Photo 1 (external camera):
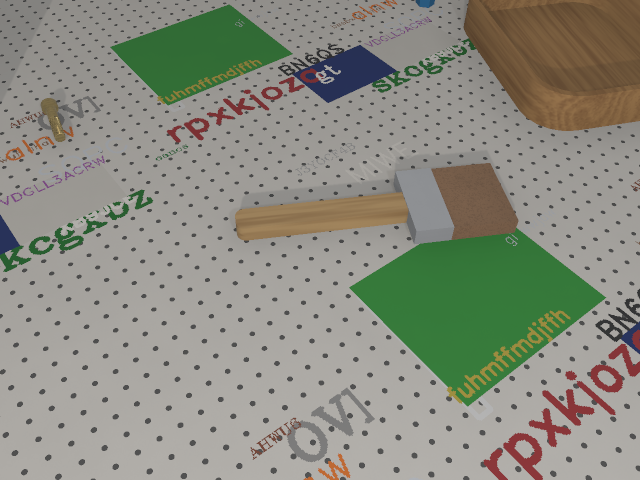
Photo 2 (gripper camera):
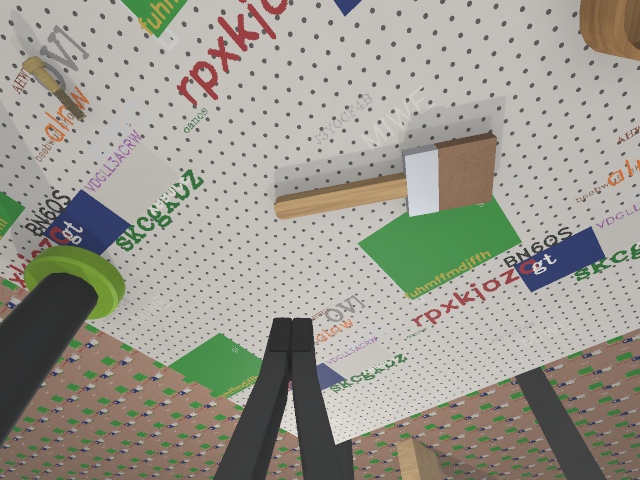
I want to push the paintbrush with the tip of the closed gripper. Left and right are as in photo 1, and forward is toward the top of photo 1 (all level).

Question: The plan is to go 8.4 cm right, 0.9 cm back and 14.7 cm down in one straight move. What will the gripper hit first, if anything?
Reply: Nothing
